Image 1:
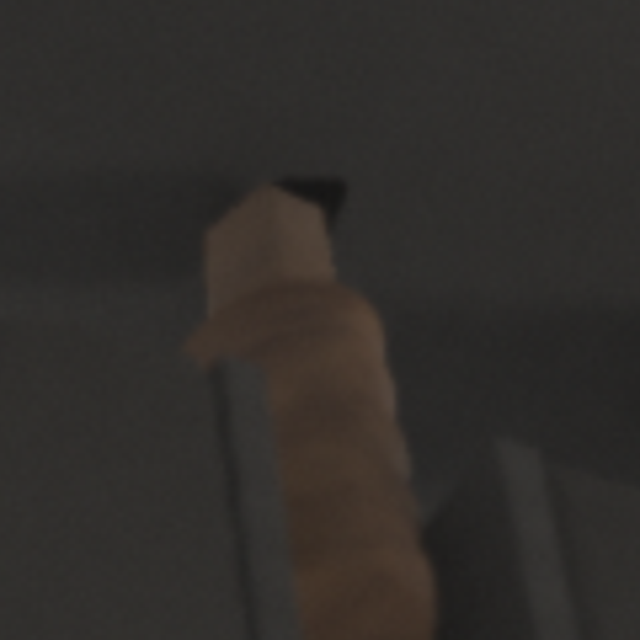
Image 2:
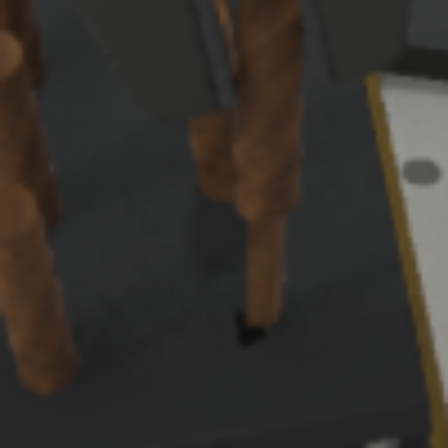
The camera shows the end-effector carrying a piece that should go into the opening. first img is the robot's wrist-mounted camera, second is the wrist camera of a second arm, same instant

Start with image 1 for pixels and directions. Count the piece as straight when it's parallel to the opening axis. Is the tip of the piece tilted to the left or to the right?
The tip is tilted to the right.
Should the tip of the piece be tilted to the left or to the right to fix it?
The tip should be tilted to the left.
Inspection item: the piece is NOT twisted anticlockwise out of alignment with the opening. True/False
True
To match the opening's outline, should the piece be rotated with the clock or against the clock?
against
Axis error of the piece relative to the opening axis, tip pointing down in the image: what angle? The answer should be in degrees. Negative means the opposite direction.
-2
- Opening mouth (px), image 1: [291, 233]
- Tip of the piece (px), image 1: [254, 231]
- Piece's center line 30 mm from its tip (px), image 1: [298, 602]
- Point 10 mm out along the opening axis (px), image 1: [356, 324]
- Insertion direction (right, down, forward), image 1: [-0.12, -0.36, 0.92]
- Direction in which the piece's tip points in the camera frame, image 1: [0.05, -0.40, 0.91]
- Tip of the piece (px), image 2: [266, 313]
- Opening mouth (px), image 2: [250, 327]
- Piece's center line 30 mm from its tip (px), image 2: [269, 47]
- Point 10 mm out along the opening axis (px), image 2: [236, 253]
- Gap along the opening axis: 1 mm
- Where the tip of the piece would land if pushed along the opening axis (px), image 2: [268, 324]
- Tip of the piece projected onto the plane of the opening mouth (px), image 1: [246, 218]
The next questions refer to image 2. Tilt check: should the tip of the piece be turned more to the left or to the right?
right
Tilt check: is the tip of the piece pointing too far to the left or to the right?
left
